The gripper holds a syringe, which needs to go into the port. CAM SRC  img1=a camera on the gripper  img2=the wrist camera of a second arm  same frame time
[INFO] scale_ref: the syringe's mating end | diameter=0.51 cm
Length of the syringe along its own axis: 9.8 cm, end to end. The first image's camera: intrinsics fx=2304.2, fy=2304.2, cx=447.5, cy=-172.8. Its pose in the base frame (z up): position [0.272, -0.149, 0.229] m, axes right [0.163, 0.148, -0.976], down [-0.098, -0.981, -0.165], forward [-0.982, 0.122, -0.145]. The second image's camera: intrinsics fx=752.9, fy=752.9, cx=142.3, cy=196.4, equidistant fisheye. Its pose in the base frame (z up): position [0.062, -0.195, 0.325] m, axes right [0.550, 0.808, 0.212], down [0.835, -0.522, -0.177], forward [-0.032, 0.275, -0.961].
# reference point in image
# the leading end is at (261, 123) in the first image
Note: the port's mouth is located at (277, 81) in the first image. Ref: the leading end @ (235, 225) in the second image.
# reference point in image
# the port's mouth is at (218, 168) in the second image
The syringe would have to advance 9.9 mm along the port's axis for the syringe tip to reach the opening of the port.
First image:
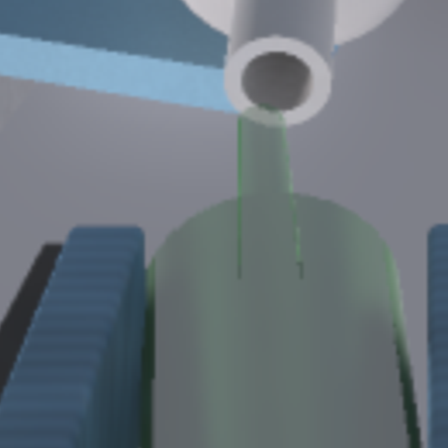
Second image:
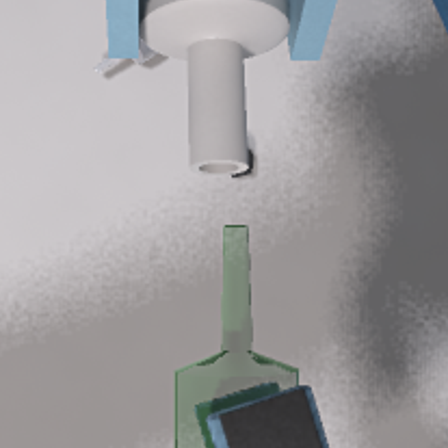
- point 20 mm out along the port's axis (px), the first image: (263, 218)
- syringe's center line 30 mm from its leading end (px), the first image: (274, 353)
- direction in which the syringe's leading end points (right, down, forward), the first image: [-0.11, -0.47, 0.88]
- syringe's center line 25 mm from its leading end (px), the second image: (236, 380)
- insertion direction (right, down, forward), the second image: [0.00, -0.97, 0.22]
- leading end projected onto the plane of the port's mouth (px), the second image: (234, 167)
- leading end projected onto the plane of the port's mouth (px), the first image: (268, 59)
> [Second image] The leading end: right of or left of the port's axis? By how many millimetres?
right, 2.6 mm
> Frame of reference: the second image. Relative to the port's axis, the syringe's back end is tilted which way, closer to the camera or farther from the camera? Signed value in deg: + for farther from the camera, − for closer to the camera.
6
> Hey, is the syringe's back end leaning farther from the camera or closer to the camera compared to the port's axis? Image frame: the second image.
farther
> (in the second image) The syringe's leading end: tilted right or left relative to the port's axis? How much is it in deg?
right, 1°
